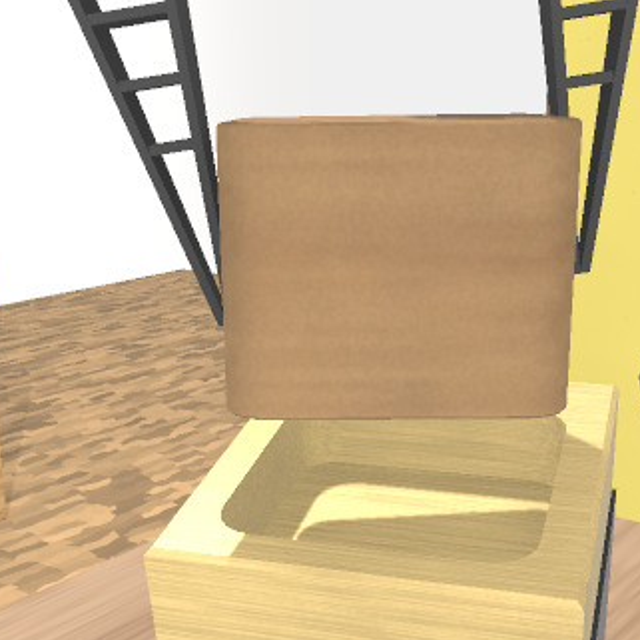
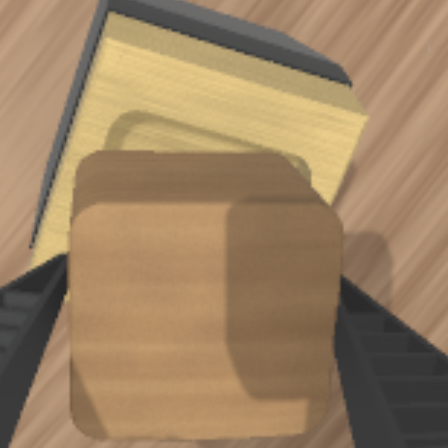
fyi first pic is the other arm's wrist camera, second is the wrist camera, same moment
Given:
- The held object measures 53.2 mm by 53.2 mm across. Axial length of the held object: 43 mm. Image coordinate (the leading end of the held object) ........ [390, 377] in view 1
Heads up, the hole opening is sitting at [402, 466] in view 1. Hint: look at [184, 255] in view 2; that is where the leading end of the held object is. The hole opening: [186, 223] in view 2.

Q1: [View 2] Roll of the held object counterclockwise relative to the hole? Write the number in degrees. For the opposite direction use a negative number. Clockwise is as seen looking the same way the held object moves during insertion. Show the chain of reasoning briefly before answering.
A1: Across its leading end, its midline runs from [74, 253] to [291, 253]
Matched to the hole, that would run from [78, 225] to [285, 280]
So it's rolled about 16° counterclockwise
=> 16
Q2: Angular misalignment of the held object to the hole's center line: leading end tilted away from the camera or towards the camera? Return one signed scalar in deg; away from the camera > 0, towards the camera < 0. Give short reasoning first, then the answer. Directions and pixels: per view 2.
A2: If it were straight, the held object would be seen about 31° from end-on
It's seen about 22° from end-on
Its back end leans 31 - 22 = 9° towards the camera, so its leading end points away from the camera
=> 9
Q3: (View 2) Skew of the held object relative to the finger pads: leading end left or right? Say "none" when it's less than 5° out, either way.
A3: Left
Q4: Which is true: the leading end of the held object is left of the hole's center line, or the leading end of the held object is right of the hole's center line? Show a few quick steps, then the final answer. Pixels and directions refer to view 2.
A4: Leading end at [184, 255], hole at [186, 223]
Gap along the axis ≈ 17.4 mm
Pushed straight in, it lands at [181, 221]
Its miss has a component of 5.5 px left
Scale that way ≈ 3.83 px/mm
Offset = 5.5 / 3.83 = 1.4 mm
=> Left
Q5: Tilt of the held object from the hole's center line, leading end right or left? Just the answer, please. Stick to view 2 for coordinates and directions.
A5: Left
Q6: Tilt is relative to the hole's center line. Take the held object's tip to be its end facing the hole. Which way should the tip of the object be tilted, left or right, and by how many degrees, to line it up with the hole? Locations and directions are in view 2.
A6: Right, 4 degrees
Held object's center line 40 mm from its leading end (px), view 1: [392, 138]
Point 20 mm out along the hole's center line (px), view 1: [399, 365]
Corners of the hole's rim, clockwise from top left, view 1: [304, 391], [570, 412], [534, 568], [206, 529]
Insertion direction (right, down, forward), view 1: [0.06, 0.88, 0.47]
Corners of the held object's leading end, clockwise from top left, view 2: [74, 148], [297, 151], [284, 347], [74, 349]
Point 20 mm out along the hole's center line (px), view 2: [190, 262]
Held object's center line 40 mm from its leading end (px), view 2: [203, 324]
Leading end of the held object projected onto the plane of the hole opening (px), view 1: [393, 465]
